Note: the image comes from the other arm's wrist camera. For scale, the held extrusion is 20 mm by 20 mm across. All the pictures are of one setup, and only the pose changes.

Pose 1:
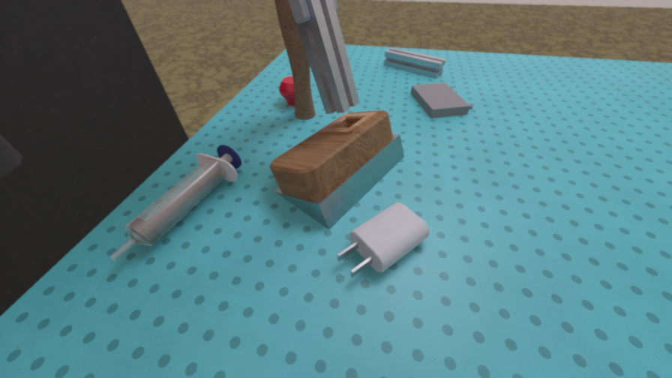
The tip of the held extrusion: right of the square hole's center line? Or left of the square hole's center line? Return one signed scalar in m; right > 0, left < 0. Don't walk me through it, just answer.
0.0000
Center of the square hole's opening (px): (346, 121)
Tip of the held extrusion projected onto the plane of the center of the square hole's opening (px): (346, 121)
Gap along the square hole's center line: 0.0114 m

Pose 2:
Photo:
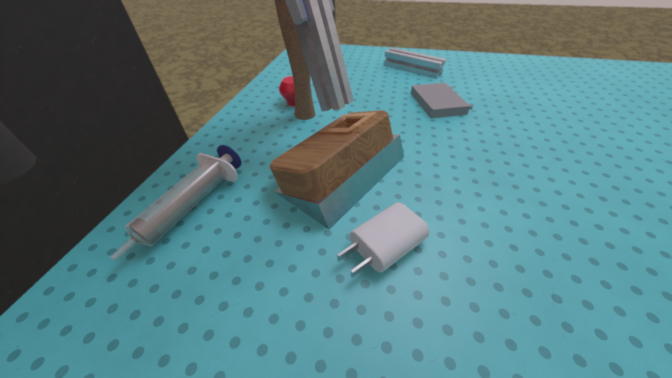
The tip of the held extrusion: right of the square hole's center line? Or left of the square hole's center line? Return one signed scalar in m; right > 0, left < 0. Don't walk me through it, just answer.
-0.0034
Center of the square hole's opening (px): (346, 121)
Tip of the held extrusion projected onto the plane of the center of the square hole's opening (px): (341, 119)
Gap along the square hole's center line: 0.0120 m

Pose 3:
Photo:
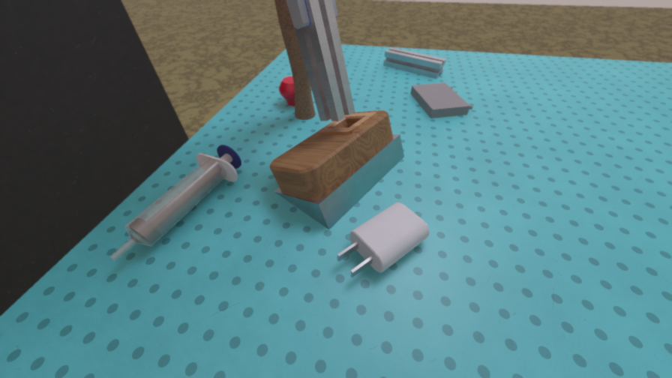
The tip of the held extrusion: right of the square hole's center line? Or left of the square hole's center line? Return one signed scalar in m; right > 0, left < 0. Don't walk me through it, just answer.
-0.0056
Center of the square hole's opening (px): (346, 121)
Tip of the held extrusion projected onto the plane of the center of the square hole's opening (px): (340, 126)
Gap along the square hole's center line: 0.0081 m

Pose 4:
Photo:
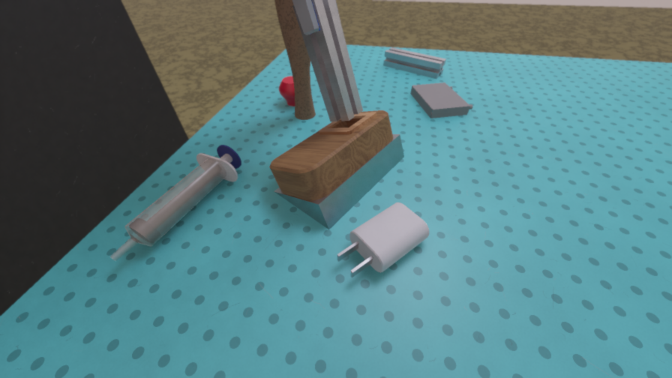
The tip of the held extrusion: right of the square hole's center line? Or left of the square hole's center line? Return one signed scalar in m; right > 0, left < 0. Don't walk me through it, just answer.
0.0013
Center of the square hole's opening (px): (346, 121)
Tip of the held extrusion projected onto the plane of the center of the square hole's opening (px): (347, 120)
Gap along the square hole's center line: 0.0037 m

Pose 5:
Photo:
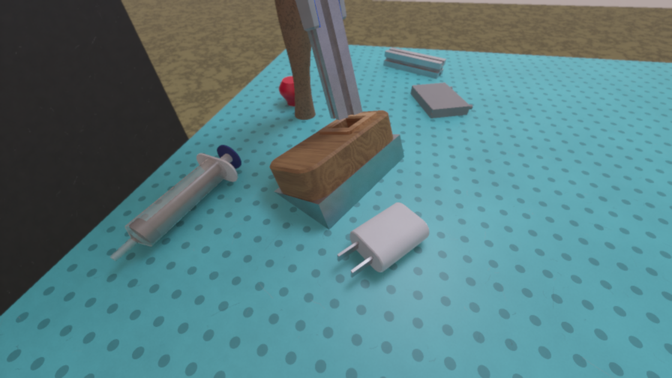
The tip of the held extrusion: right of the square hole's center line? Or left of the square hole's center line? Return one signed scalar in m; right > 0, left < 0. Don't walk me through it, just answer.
0.0011
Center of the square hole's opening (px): (346, 121)
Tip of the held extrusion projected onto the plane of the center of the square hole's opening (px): (348, 122)
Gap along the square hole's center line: 0.0060 m

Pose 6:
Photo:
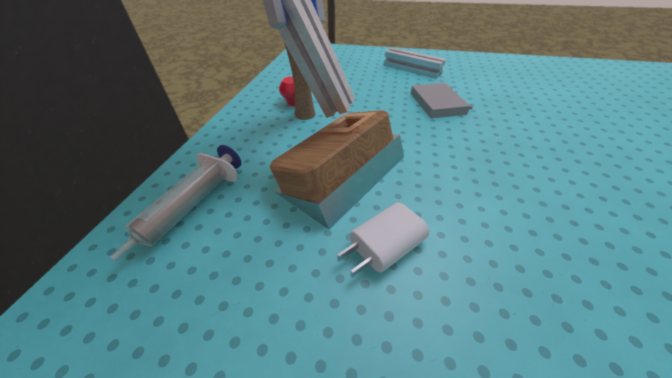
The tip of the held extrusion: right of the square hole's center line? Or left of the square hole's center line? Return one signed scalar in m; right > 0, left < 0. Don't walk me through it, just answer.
-0.0015
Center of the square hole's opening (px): (346, 121)
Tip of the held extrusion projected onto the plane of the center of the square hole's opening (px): (344, 121)
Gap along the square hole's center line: 0.0116 m

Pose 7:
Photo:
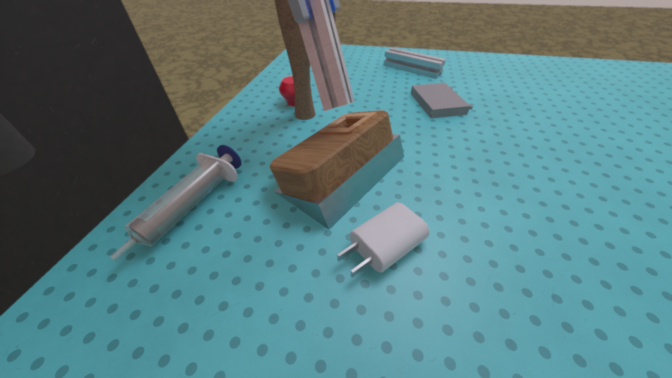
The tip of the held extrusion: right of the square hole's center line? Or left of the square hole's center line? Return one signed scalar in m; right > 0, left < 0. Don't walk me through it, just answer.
-0.0018
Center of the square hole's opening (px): (346, 121)
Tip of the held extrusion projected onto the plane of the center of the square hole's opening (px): (344, 122)
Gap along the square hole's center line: 0.0139 m

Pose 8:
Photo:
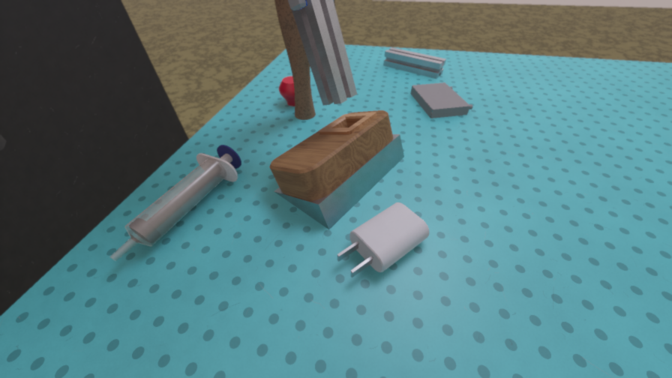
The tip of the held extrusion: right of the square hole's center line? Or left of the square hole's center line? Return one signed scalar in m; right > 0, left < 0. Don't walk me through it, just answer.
-0.0002
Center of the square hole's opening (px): (346, 121)
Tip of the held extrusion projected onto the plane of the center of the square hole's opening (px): (346, 121)
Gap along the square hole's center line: 0.0183 m
